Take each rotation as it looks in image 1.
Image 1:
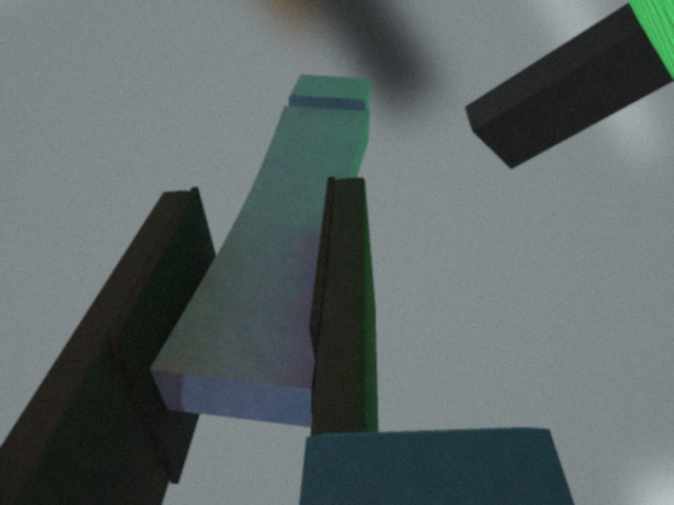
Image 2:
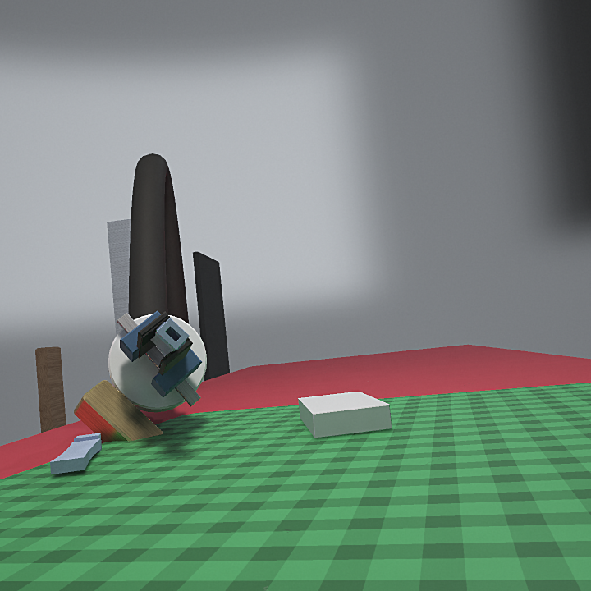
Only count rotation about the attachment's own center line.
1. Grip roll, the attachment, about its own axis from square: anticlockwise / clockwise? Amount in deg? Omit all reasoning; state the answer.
Clockwise, 7.0°
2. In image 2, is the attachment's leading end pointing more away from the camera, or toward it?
Toward
